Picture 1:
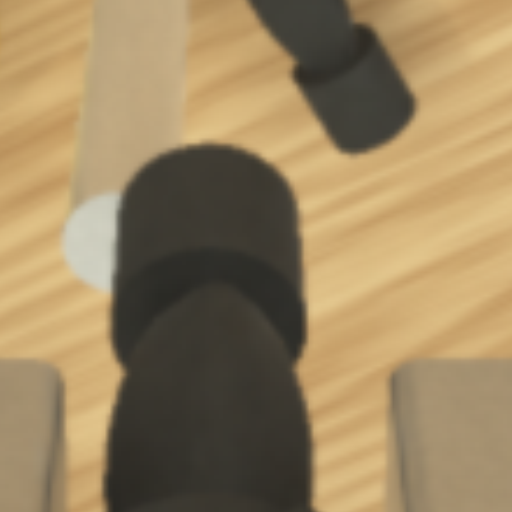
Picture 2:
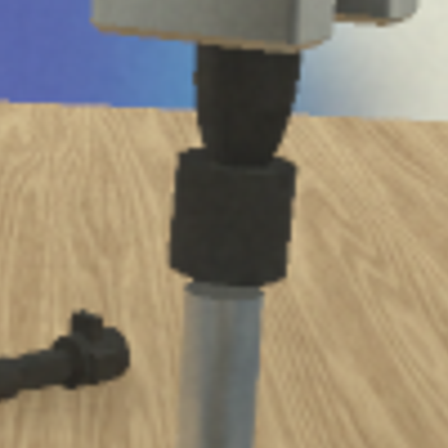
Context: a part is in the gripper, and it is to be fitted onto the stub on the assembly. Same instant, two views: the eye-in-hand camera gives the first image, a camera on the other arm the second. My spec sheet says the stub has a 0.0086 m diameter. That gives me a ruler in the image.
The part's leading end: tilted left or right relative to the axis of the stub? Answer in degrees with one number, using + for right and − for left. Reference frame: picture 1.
-1
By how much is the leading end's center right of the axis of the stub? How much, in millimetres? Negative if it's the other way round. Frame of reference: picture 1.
6.3
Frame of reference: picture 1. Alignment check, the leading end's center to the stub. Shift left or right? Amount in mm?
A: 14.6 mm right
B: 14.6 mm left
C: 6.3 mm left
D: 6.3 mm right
C
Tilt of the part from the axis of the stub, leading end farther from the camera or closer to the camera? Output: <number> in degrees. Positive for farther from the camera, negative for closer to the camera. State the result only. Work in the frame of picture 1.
-2
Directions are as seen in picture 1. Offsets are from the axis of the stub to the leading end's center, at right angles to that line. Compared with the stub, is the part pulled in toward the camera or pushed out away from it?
Pulled in
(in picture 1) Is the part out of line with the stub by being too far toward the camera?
Yes
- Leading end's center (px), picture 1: (208, 218)
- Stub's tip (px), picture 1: (121, 243)
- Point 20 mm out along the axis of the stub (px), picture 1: (105, 424)
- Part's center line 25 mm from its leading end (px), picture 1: (208, 462)
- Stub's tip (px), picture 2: (223, 289)
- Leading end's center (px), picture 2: (226, 270)
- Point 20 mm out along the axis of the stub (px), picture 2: (234, 106)
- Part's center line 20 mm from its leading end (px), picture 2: (243, 94)
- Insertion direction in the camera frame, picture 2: [-0.04, 0.99, 0.13]
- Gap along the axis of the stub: 0.4 mm
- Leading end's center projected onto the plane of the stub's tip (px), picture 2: (226, 273)
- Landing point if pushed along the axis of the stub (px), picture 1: (208, 215)
